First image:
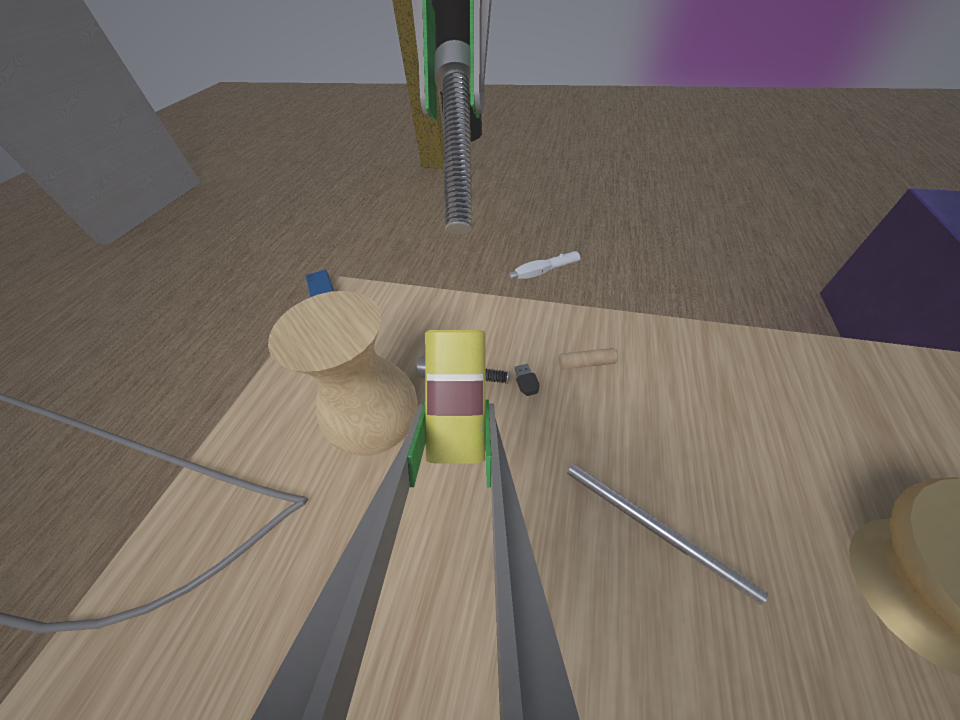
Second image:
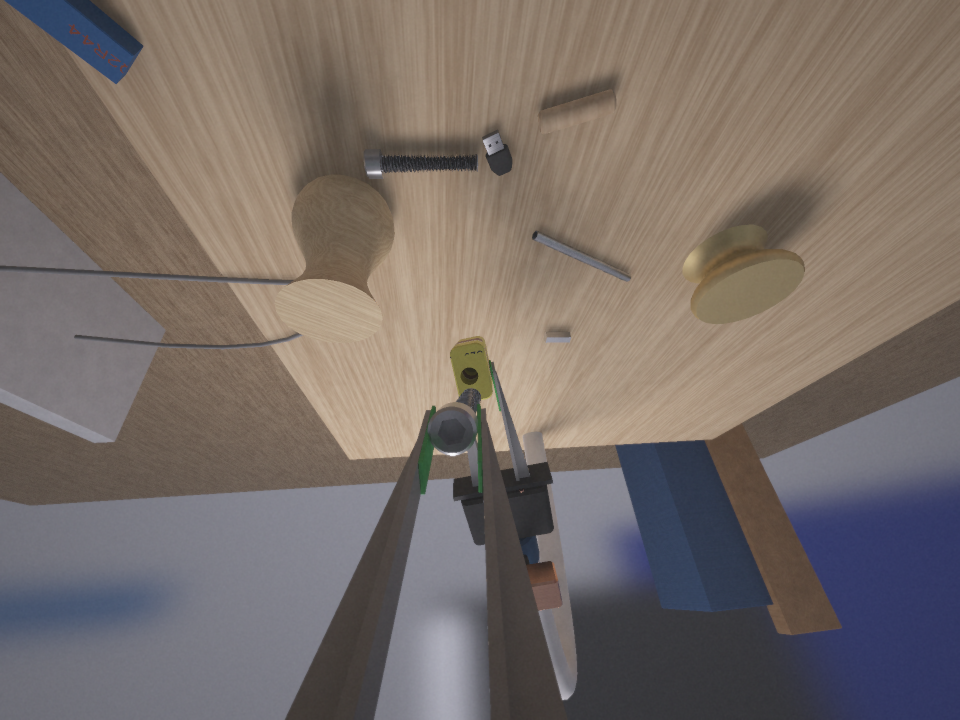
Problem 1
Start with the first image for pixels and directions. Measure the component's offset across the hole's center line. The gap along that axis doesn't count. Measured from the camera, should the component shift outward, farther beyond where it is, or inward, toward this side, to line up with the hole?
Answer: Outward

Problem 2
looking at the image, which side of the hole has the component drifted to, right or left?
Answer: right

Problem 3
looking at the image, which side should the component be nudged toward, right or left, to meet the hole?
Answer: left

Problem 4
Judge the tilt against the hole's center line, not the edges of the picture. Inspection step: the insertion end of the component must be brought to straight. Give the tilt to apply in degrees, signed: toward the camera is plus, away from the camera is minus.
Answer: -6°

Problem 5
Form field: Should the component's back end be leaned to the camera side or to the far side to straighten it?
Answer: The back end should be leaned 6° to the camera side.
